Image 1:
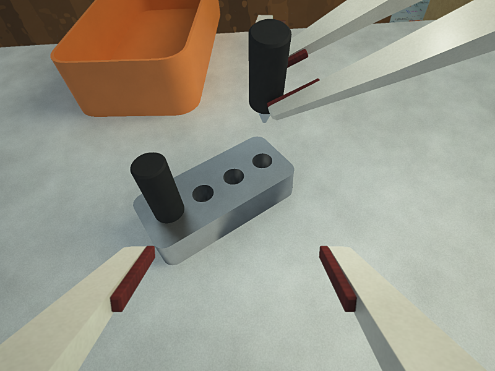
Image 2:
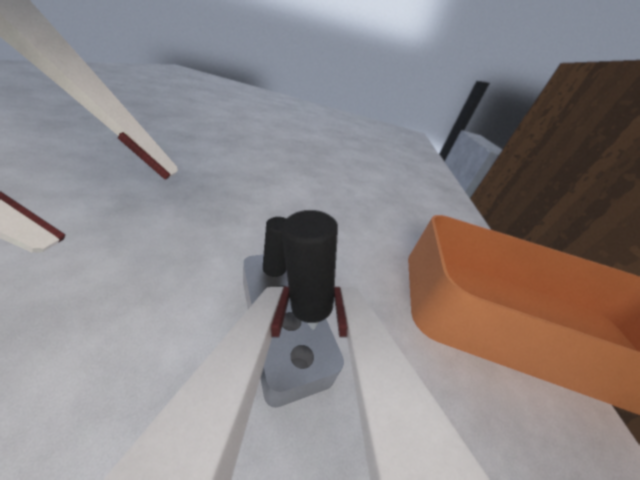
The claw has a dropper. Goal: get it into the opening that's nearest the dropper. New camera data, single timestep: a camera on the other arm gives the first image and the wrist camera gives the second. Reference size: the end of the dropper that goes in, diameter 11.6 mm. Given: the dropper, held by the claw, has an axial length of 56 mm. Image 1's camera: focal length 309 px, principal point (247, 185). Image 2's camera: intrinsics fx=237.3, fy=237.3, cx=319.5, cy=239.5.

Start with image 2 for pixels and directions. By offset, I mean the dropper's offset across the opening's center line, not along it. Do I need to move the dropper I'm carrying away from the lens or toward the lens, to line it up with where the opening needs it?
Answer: I need to move it away from the lens.

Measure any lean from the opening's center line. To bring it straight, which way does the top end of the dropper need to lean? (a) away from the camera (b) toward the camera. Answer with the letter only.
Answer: a

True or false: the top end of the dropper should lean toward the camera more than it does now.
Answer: False

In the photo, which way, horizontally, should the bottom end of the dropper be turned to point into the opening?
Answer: Left

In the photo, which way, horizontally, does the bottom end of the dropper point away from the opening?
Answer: Right
